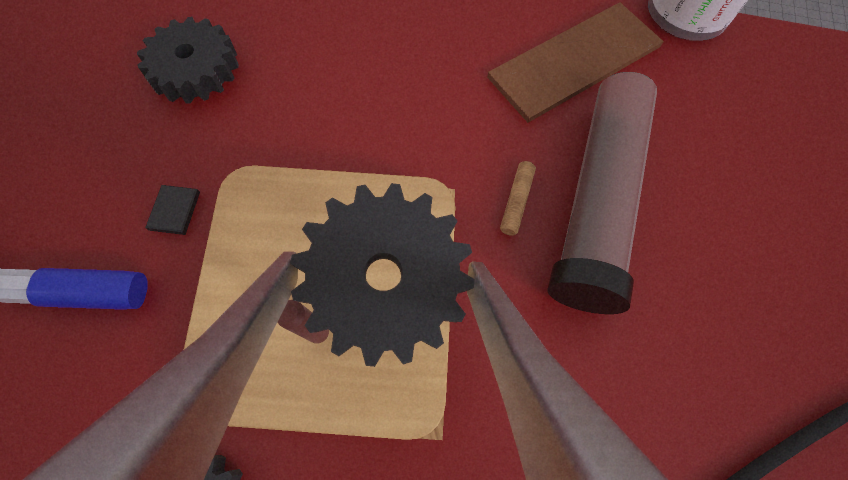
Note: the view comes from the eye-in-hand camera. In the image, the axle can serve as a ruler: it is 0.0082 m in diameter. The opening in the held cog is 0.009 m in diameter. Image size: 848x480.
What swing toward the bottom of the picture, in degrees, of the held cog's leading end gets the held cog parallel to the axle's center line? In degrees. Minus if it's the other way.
8
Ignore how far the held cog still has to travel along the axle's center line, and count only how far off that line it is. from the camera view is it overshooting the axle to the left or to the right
to the right
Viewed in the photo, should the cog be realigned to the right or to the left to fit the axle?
Left
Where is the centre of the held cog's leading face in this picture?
x=383, y=276
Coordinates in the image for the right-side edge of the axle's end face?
x=297, y=313
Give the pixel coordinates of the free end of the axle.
x=288, y=313
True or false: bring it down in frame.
True
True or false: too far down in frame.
False
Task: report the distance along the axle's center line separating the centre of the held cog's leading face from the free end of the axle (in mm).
11 mm
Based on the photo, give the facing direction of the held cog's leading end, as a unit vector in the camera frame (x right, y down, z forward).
[-0.07, 0.18, 0.98]
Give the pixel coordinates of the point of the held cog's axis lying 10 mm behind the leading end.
x=383, y=272
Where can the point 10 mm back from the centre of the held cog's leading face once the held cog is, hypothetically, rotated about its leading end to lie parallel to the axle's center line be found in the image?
x=380, y=266
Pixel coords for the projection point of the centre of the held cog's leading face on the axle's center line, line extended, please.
x=277, y=305
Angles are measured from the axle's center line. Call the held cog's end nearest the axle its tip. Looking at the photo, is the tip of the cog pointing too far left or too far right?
It's pointing too far left.
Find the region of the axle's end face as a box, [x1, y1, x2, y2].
[280, 304, 297, 321]
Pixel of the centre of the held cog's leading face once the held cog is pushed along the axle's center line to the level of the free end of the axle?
x=385, y=285
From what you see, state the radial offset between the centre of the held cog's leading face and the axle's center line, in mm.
28 mm
